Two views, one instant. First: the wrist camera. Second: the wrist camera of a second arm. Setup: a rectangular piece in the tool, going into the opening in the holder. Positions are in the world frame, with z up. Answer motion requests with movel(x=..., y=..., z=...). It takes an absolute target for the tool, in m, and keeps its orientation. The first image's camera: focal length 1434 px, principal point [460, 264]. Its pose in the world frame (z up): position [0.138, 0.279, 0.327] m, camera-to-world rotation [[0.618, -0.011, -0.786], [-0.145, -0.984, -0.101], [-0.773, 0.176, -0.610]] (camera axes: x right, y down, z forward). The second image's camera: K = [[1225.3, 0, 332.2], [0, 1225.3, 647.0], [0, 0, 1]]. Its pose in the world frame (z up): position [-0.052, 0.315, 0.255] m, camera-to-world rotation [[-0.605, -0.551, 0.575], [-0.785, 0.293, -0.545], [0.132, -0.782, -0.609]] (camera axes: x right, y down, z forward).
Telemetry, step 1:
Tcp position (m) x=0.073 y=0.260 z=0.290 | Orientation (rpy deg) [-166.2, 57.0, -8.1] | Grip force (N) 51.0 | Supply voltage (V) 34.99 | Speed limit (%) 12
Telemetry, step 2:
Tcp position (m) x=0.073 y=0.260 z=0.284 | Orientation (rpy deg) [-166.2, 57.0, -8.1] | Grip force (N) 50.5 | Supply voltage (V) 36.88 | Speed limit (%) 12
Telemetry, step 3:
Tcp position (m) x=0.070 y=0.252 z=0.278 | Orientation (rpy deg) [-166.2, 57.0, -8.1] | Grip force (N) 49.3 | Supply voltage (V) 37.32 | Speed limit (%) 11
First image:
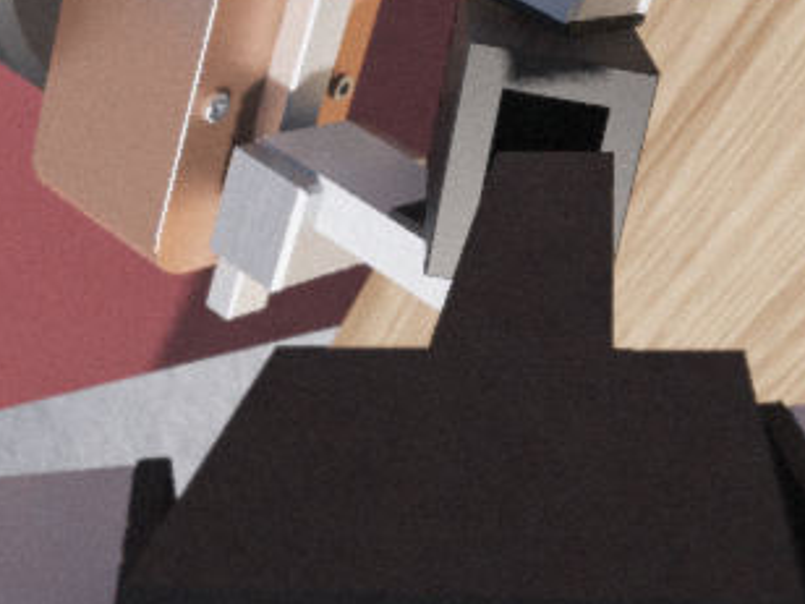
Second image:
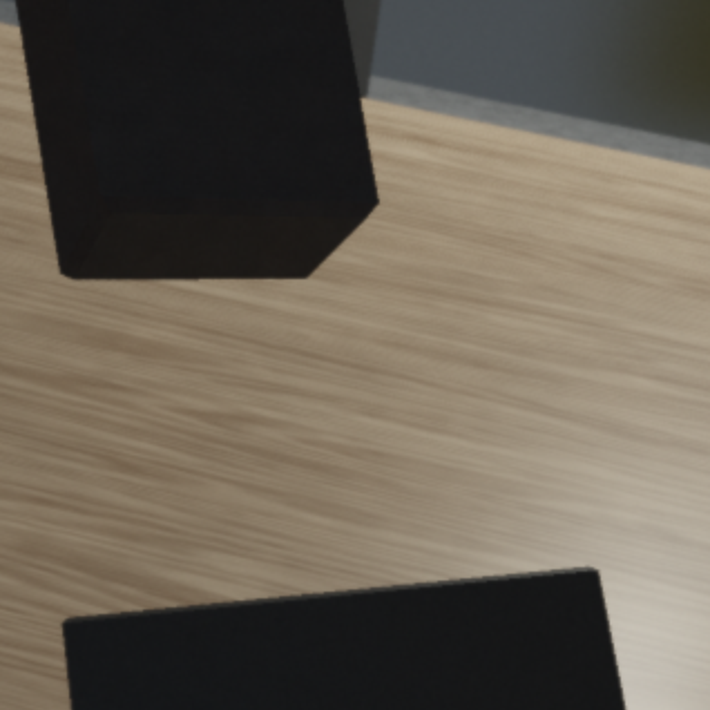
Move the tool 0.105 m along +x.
movel(x=0.175, y=0.252, z=0.278)

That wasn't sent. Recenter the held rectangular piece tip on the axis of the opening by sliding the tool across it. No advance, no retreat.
movel(x=0.069, y=0.250, z=0.278)
